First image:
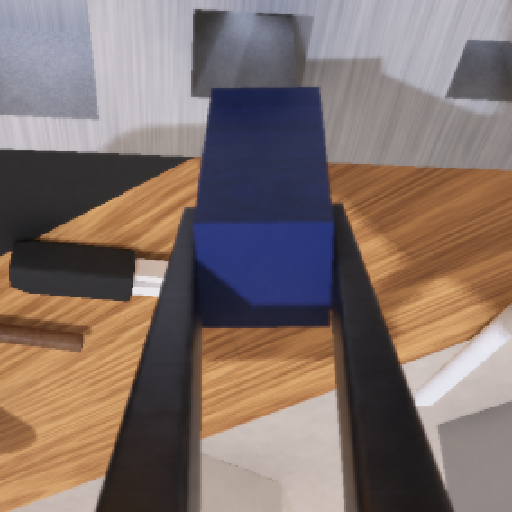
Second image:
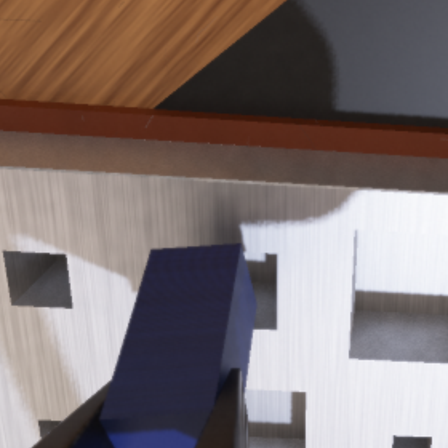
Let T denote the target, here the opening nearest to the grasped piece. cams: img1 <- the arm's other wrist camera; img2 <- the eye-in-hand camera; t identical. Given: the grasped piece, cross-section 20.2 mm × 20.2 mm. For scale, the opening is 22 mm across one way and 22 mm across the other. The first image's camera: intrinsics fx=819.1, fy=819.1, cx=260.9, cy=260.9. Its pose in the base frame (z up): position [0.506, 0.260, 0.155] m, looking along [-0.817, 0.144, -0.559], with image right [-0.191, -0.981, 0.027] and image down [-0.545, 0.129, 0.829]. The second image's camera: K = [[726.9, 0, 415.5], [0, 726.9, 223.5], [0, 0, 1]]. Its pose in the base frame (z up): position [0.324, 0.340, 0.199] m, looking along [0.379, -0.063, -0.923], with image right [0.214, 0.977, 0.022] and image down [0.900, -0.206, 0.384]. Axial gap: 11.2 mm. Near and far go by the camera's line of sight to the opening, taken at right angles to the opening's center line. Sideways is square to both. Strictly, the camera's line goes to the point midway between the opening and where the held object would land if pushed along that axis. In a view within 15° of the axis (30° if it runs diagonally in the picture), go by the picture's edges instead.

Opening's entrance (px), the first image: (249, 58)
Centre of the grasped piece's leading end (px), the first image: (266, 135)
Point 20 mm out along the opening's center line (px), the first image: (251, 136)
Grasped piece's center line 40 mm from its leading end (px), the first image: (264, 259)
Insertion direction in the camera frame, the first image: [-0.03, -0.83, 0.56]
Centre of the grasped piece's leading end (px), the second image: (206, 277)
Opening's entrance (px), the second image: (233, 290)
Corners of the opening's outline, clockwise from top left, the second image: (187, 248), (277, 253), (277, 330), (191, 326)
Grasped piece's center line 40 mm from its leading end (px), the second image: (174, 425)
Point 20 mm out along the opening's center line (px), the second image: (215, 331)
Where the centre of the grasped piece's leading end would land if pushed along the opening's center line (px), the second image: (217, 257)
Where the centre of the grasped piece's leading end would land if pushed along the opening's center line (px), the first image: (264, 94)
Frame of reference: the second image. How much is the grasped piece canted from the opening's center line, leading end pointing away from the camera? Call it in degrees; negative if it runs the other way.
-15.4
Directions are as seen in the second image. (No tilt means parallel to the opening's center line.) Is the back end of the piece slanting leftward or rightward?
It slants rightward.
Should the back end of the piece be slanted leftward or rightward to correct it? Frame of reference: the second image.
It should be slanted leftward.
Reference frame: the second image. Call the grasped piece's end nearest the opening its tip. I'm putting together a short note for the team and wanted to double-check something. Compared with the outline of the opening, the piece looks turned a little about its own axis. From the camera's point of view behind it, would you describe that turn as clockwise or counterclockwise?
Counterclockwise
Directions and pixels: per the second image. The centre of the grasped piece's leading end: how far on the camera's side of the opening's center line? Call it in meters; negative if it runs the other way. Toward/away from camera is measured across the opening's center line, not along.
+0.0067
